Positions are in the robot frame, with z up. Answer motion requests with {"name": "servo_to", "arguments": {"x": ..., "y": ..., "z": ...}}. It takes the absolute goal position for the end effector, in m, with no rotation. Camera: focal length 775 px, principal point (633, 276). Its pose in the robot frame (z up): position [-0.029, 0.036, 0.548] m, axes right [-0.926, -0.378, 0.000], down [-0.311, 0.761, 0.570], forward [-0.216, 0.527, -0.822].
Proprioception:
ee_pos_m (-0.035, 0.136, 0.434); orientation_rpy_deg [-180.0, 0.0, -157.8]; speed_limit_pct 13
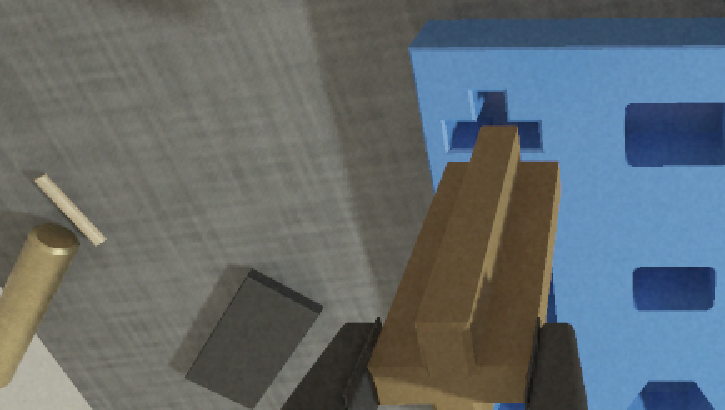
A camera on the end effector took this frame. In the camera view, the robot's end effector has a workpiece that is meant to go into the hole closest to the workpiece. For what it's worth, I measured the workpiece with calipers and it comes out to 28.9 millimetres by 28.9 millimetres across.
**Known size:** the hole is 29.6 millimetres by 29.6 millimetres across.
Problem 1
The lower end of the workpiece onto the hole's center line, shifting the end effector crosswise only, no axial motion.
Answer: {"name": "servo_to", "arguments": {"x": -0.028, "y": 0.149, "z": 0.434}}
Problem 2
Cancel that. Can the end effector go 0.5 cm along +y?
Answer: {"name": "servo_to", "arguments": {"x": -0.035, "y": 0.141, "z": 0.434}}
